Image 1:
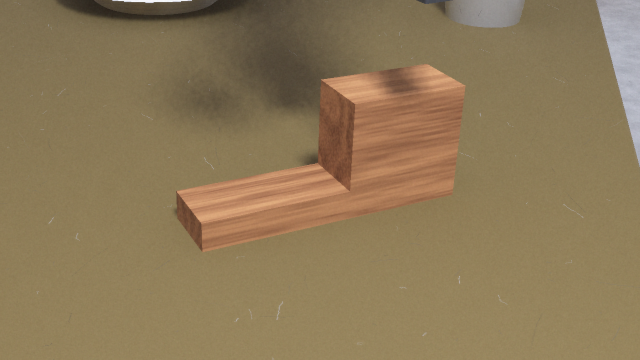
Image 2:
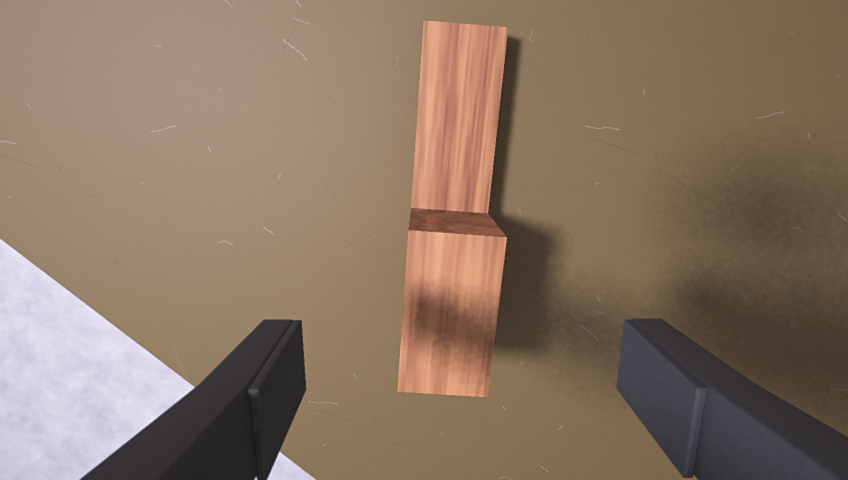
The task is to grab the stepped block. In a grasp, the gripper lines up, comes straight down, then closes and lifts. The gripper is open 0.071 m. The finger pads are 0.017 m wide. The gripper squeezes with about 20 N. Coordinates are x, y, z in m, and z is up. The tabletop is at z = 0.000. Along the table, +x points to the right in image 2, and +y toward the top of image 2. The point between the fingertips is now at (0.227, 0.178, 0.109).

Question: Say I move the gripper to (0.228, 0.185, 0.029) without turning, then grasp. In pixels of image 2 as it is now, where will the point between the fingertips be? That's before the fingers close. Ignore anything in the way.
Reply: (449, 240)

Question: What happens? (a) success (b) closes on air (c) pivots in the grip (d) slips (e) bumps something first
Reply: a

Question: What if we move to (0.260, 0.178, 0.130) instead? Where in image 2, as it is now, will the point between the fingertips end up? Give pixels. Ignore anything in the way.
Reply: (655, 410)

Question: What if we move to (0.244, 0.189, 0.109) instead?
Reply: (541, 309)

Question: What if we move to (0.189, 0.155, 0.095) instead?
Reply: (313, 406)

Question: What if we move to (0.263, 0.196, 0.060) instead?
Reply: (562, 230)

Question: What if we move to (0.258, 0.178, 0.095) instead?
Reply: (581, 328)

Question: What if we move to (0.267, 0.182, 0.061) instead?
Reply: (572, 271)

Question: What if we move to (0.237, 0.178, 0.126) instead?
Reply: (526, 398)

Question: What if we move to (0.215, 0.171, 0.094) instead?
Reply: (411, 350)
